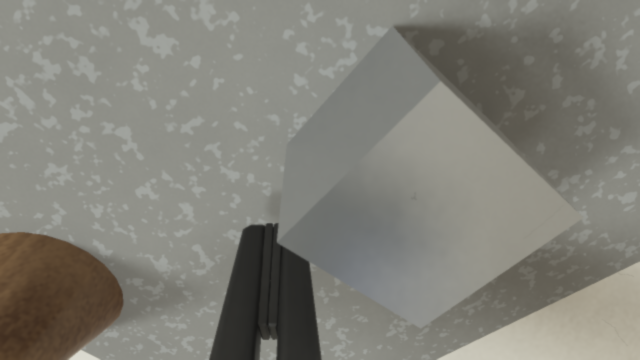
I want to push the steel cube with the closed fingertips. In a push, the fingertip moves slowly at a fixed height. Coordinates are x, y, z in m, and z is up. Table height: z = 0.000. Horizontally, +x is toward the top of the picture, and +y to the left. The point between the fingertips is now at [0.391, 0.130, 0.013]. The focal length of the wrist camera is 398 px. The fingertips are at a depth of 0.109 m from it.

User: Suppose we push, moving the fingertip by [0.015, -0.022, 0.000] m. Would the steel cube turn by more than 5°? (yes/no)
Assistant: no

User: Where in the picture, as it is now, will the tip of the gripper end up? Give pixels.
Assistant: [357, 183]

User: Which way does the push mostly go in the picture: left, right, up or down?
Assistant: right

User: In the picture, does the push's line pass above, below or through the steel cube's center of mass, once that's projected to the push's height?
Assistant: Through it

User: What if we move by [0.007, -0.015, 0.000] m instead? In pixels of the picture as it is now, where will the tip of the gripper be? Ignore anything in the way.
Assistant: [330, 209]

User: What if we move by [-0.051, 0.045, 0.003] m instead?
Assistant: [148, 359]
